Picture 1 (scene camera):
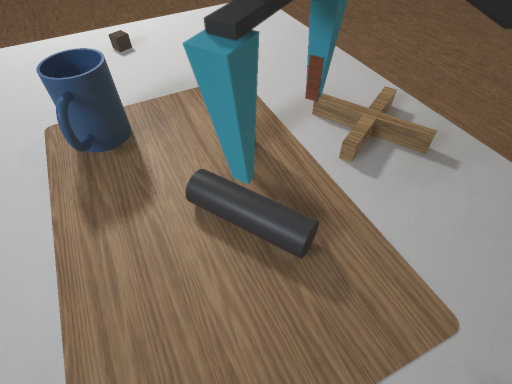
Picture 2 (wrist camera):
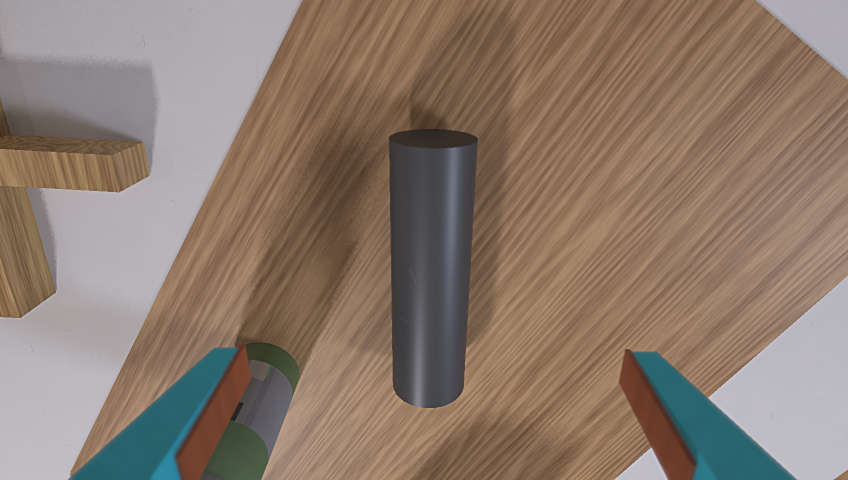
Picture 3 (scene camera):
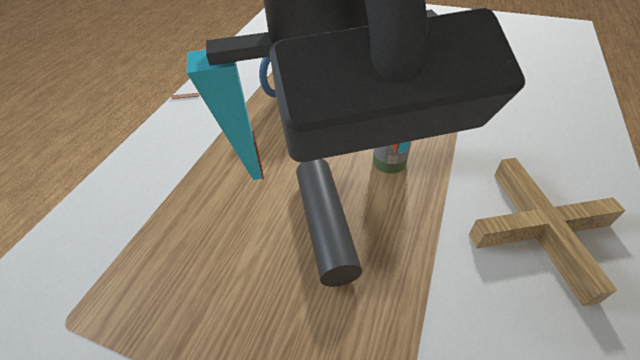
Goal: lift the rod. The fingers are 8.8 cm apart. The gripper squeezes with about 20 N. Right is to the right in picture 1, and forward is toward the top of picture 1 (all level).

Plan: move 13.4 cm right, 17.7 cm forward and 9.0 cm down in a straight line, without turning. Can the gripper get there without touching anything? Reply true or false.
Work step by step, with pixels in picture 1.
Path of the gripper's tip: (282, 133) to (381, 98)
Height above the table: 12.0 cm to 3.1 cm
Nothing is in the way.
Answer: true
